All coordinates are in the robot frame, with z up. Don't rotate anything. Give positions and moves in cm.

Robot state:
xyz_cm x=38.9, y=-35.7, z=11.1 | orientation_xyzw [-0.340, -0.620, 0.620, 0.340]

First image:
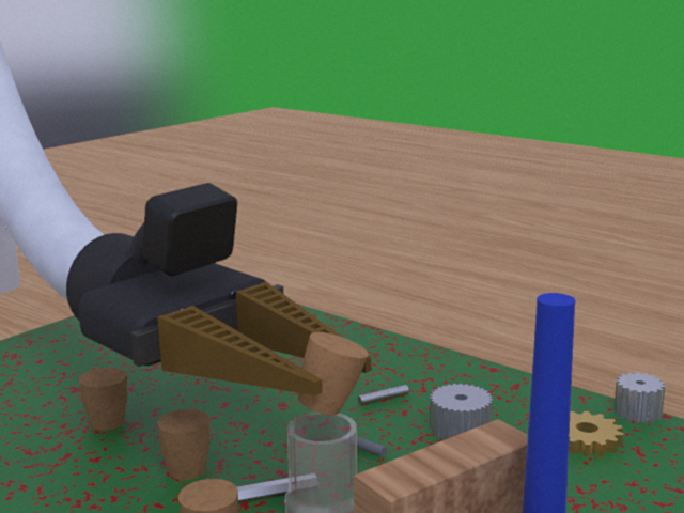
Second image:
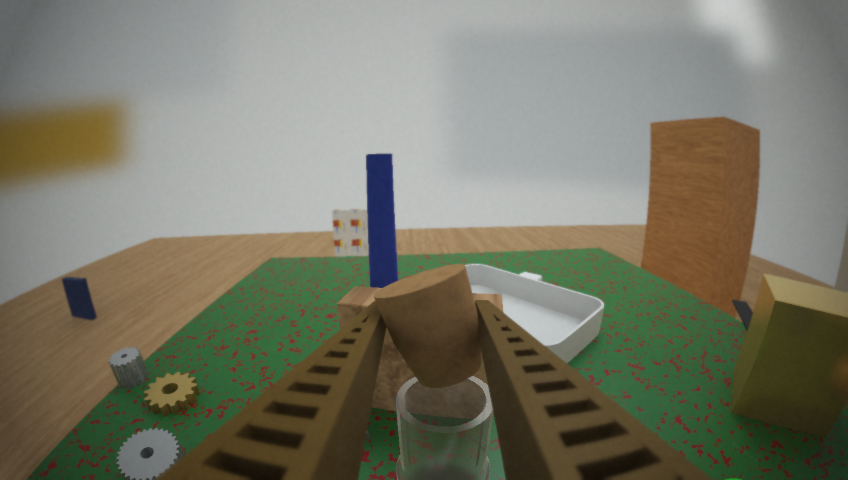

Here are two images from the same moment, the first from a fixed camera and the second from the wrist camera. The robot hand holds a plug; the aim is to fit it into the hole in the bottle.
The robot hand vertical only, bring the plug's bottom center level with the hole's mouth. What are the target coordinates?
x=38.9, y=-35.7, z=9.9
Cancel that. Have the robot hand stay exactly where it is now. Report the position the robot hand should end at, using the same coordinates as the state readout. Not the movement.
x=38.9, y=-35.7, z=11.1
